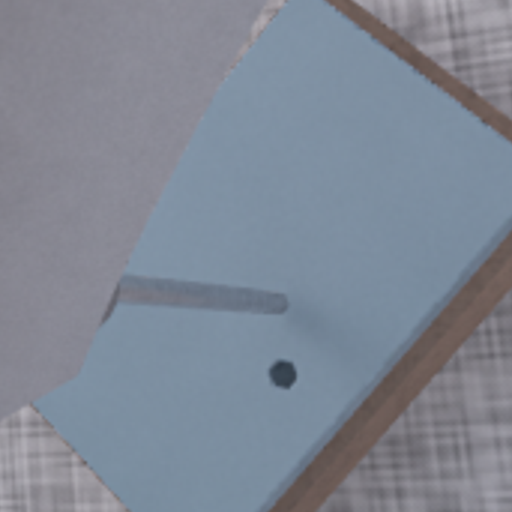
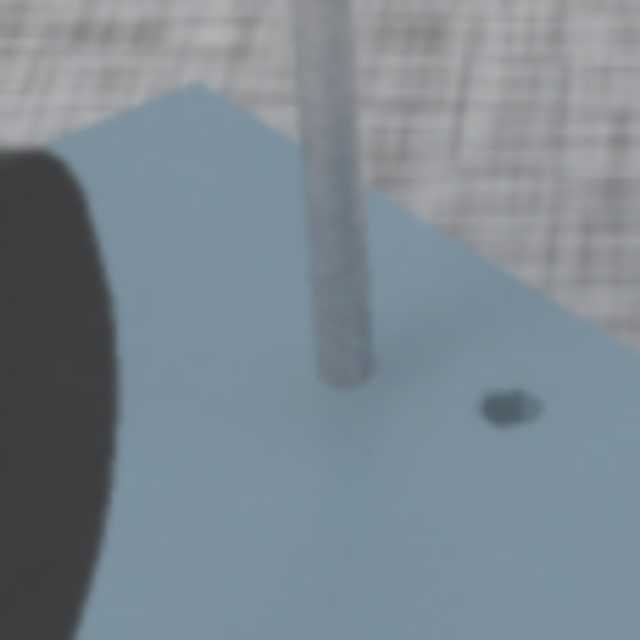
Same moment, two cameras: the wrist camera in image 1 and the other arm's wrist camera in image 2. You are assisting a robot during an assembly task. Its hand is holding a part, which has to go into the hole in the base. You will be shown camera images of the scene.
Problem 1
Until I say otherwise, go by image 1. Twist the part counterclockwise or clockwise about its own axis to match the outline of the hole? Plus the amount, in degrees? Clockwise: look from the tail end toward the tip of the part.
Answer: Unclear from this view: probably between 20° clockwise and 10° counterclockwise. I'd look again from closer, or from another side.
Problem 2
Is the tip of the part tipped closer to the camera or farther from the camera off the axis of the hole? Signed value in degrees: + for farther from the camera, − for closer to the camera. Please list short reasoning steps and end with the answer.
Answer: Tip at [278, 303]
50 mm back along its center line: [156, 291]
If it were straight, that would be at [156, 291]
The difference has a component of 0.0 px farther from the camera
At about 6.85 px/mm, that's 0.0 / 6.85 = 0.0 mm
Its tail end leans asin(0.0 / 50) = 0° that way
Answer: 0
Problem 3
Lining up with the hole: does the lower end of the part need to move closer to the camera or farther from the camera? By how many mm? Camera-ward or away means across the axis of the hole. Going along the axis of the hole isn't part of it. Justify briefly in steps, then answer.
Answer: Image 1: tip at [278, 303], hole at [283, 374]
Image 2: tip at [346, 376], hole at [511, 404]
Let g be the gap along the axis, d the offset away from image 1's camera, and s the offset downward in image 1
s ≈ -11.4 mm
In image 1 it looks -0.1 mm out along the axis: 0.32 g + 0.95 d + 0.07 s = -0.1
In image 2 it looks 2.5 mm out along the axis: 0.81 g - 0.58 d - 0.1 s = 2.5
Solving: g = 1.8 mm, d = 0.1 mm
Answer: 0.1 mm closer
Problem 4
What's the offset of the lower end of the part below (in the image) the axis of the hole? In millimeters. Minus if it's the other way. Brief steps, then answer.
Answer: Tip at [278, 303], hole at [283, 374]
Gap along the axis ≈ 1.7 mm
Pushed straight in, it lands at [281, 303]
Its miss has a component of 70.9 px up in the image
Scale that way ≈ 6.23 px/mm
Offset = 70.9 / 6.23 = 11.4 mm
Answer: -11.4
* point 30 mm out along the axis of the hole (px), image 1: [215, 376]
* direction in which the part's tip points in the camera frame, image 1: [0.52, 0.18, 0.83]
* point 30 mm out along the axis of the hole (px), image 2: [498, 33]
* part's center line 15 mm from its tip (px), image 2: [334, 195]
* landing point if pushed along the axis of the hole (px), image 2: [347, 396]
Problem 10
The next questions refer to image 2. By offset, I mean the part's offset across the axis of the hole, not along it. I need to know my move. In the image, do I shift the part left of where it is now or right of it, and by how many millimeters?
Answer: Right of it, 11.2 mm
